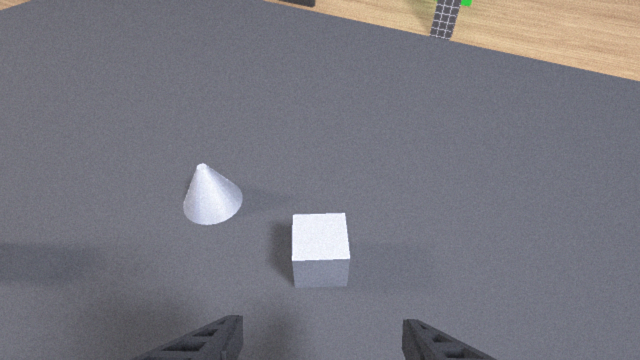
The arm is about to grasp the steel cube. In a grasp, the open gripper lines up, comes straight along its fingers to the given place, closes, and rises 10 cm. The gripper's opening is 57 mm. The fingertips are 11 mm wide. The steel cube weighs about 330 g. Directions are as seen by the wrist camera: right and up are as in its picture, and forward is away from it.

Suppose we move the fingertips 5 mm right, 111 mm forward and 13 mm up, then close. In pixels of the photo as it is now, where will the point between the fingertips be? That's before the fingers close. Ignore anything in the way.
[329, 241]

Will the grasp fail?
No.

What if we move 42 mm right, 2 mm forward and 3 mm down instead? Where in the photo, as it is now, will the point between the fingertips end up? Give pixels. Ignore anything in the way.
[436, 338]
